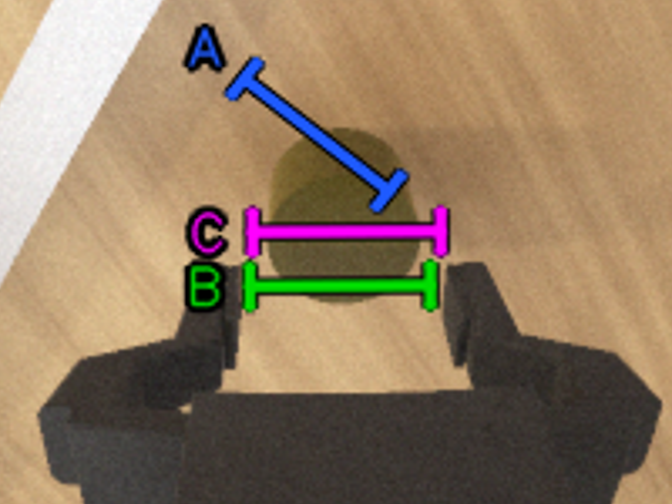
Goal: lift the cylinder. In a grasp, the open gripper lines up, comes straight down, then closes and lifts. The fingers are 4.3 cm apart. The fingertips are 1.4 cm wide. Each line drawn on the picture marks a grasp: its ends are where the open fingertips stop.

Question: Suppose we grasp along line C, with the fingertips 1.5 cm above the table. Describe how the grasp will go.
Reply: It's held firmly, and lifts cleanly.
